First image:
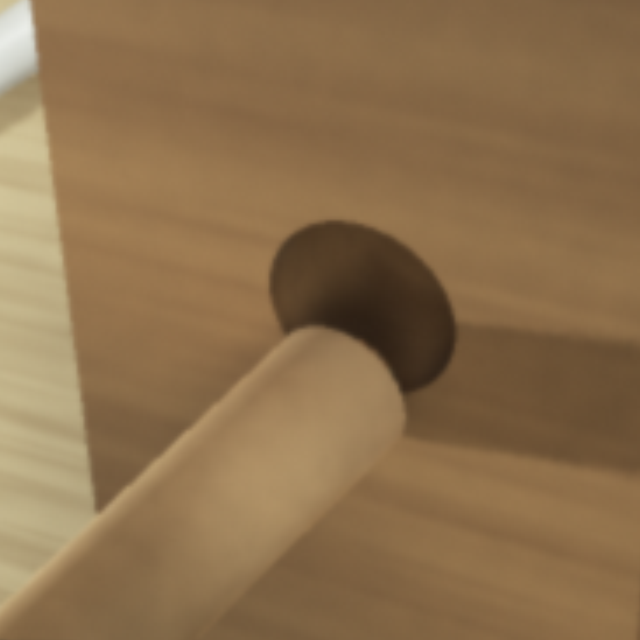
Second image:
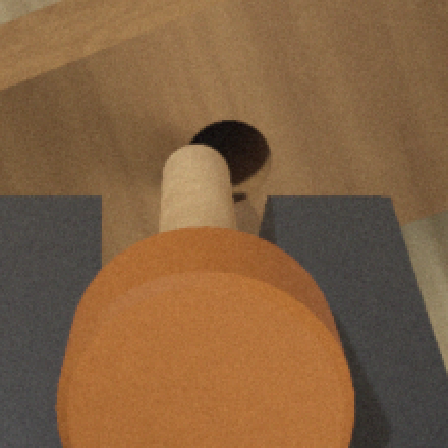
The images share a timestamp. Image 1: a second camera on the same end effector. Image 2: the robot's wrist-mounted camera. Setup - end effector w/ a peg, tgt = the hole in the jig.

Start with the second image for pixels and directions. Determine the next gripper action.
Tilt the peg's rear end 2.1° right and 6.4° farther from the camera, pivoting on its leading end. Move the peg 2.4 mm right. Then slide it straight in.
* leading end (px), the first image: [353, 378]
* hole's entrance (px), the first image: [360, 310]
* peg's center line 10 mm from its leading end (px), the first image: [152, 572]
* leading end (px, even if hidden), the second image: [195, 174]
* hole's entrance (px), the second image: [227, 162]
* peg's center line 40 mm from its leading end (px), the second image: [204, 403]
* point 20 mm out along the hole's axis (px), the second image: [259, 277]
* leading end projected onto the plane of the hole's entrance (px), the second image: [195, 173]
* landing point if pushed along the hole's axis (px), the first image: [358, 372]
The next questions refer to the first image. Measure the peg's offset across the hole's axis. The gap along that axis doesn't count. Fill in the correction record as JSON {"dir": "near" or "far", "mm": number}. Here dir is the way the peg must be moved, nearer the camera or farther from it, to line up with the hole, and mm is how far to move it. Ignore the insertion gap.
{"dir": "near", "mm": 2.1}
